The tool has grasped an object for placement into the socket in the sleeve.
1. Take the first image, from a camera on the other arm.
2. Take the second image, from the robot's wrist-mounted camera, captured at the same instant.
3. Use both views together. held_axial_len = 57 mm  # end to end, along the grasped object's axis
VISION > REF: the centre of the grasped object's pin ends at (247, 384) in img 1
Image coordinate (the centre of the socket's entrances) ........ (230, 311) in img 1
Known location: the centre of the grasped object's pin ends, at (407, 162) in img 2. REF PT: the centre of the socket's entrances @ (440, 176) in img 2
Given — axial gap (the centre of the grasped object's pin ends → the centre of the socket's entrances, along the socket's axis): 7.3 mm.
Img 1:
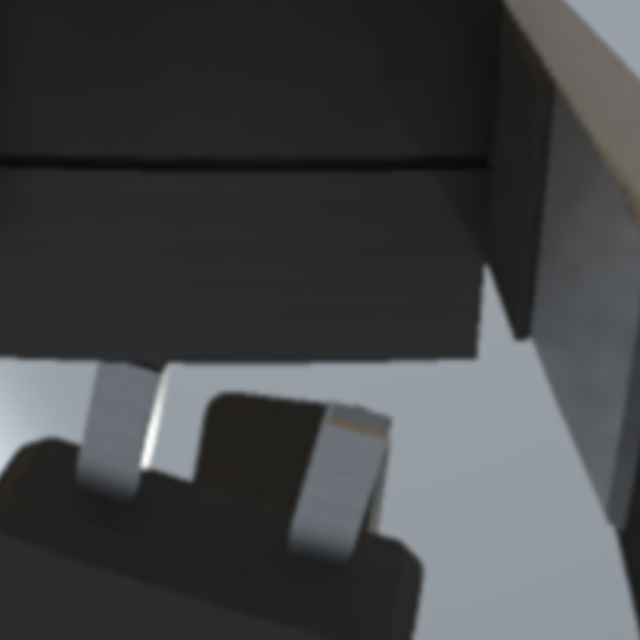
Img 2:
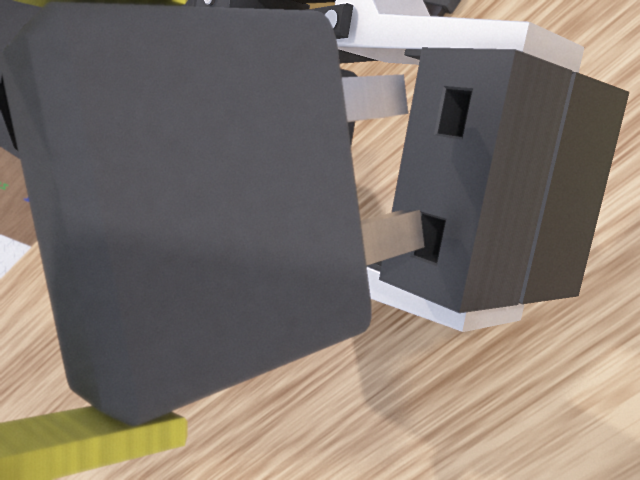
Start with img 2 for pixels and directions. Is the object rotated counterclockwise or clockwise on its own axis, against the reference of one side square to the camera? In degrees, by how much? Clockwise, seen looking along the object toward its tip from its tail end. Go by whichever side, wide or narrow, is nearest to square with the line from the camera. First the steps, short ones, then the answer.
Across its tip, its midline runs from (397, 76) to (417, 245)
Square to the camera, that would run from (392, 77) to (421, 245)
So it's rolled about 4° clockwise
So: 4° clockwise

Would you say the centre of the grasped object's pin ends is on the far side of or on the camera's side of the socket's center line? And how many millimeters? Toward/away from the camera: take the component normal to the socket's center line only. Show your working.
Img 2: tip at (407, 162), socket at (440, 176)
Img 1: tip at (247, 384), socket at (230, 311)
Let g be the gap along the axis, d the offset away from img 2's camera, and s the offset downward in img 2
s ≈ -1.7 mm
In img 2 it looks 5.6 mm out along the axis: 0.61 g + 0.79 d + 0.01 s = 5.6
In img 1 it looks 7.1 mm out along the axis: 0.87 g + 0.49 d - 0.04 s = 7.1
Solving: g = 7.2 mm, d = 1.5 mm
So: 1.5 mm to the far side

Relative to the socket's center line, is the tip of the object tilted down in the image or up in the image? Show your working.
Tip at (407, 162)
50 mm back along its center line: (115, 217)
If it were straight, that would be at (115, 128)
The difference has a component of 89.0 px down in the image
At about 8.76 px/mm, that's 89.0 / 8.76 = 10.2 mm
Its tail end leans asin(10.2 / 50) = 12° that way, so its tip points up in the image
So: up

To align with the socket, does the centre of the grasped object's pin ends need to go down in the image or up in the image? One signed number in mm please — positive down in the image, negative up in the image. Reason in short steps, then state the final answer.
Tip at (407, 162), socket at (440, 176)
Gap along the axis ≈ 7.3 mm
Pushed straight in, it lands at (434, 166)
Its miss has a component of 9.8 px up in the image
Scale that way ≈ 5.81 px/mm
Offset = 9.8 / 5.81 = 1.7 mm
So: +1.7

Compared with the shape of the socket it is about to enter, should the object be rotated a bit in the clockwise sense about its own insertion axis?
Yes

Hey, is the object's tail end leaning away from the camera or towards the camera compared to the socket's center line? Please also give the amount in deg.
1° away

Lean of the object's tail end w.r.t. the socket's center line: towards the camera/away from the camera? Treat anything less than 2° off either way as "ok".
ok

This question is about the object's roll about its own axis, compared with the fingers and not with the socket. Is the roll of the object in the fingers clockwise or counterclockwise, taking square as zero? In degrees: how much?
1° clockwise

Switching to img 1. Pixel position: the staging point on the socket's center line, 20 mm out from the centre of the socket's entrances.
(230, 479)

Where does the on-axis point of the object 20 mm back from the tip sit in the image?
(206, 540)

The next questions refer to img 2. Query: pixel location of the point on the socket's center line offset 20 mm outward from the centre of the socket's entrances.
(358, 168)

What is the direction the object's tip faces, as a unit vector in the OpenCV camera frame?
[0.77, -0.20, 0.61]

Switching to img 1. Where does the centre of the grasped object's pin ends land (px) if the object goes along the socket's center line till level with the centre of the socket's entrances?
(247, 319)

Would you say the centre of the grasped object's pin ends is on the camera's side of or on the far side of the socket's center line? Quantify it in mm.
1.5 mm to the camera's side

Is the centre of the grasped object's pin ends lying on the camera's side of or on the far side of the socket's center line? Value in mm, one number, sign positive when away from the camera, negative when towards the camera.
-1.5
